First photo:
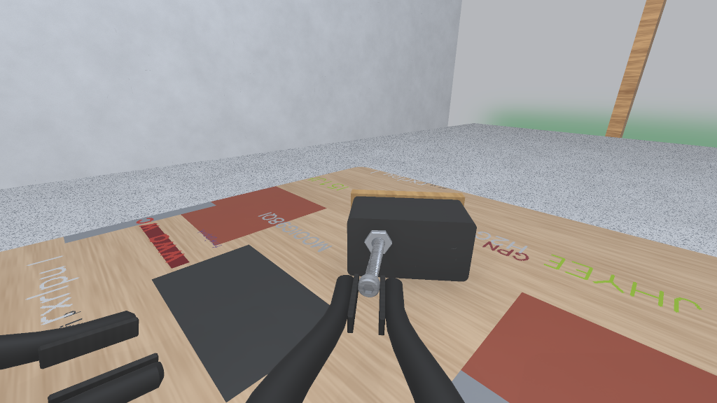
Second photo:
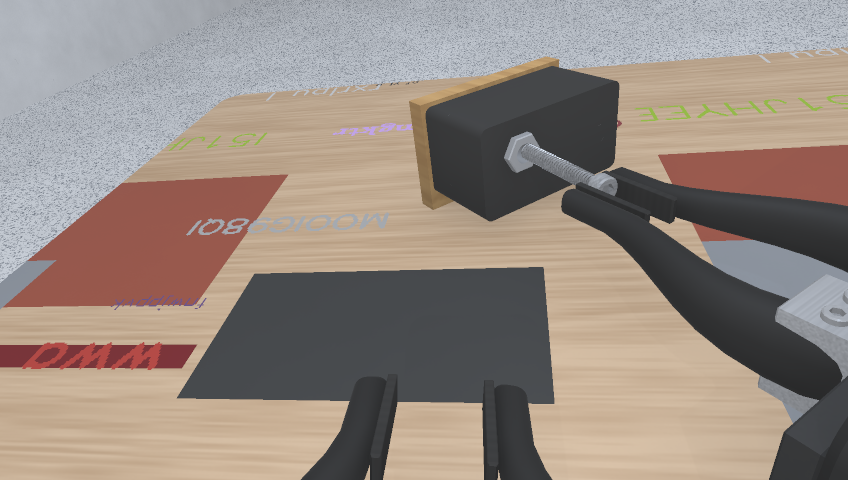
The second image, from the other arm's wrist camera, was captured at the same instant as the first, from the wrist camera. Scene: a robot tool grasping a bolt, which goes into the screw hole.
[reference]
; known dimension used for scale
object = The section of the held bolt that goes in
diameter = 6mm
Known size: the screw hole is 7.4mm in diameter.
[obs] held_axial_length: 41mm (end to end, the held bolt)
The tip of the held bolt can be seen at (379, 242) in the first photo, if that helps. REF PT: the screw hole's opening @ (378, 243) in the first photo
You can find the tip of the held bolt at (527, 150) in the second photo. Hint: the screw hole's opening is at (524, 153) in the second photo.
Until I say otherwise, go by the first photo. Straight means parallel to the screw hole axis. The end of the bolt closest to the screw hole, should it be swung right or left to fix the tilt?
It should be swung left.
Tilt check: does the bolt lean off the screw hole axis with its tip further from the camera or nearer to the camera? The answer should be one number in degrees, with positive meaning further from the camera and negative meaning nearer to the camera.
0
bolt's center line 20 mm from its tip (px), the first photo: (374, 262)
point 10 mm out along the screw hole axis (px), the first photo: (377, 252)
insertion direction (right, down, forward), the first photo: [0.07, -0.37, 0.93]
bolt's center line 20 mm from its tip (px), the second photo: (562, 168)
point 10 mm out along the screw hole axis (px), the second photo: (544, 161)
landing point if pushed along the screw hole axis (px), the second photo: (526, 150)
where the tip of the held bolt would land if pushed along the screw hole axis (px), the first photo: (379, 242)
